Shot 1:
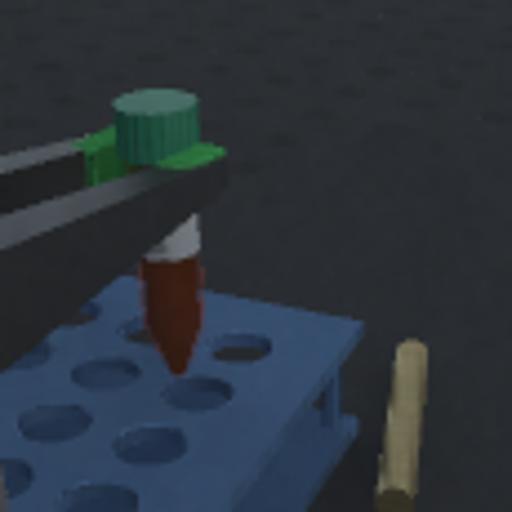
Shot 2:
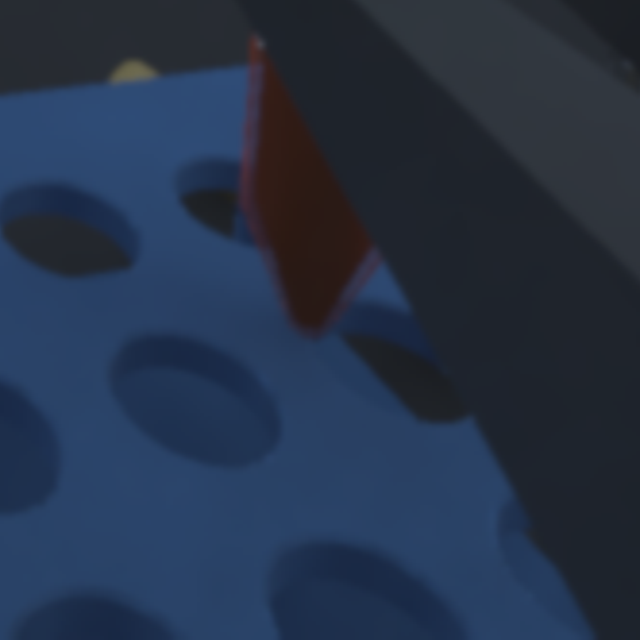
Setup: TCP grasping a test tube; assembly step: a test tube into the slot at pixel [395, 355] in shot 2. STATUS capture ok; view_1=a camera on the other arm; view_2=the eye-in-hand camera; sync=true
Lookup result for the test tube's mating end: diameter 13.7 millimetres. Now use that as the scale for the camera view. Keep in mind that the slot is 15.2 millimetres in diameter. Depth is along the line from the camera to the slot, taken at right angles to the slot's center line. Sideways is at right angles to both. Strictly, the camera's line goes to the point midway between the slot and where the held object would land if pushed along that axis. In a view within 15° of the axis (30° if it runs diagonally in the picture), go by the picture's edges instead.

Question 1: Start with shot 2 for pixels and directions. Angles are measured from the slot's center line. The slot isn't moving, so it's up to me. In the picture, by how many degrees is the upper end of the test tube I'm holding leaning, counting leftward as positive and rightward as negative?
2°
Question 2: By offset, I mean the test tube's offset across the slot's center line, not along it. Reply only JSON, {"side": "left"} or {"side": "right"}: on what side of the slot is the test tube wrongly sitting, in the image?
{"side": "left"}
